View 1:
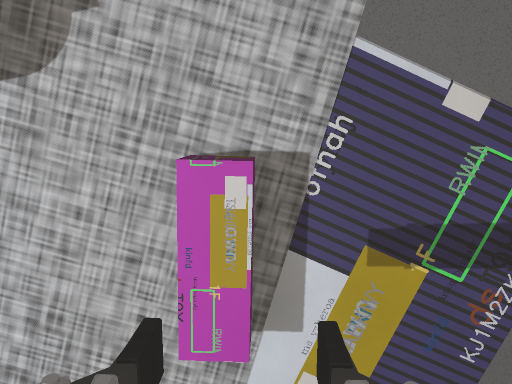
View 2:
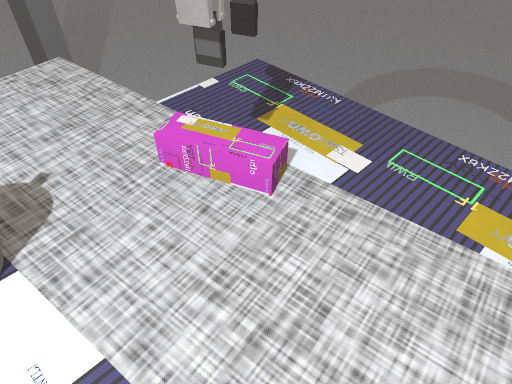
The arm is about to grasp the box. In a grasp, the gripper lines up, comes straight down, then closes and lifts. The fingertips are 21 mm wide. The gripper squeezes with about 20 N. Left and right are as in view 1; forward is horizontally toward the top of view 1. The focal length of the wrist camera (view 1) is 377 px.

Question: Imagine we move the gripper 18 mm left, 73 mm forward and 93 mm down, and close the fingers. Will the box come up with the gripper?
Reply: Yes.
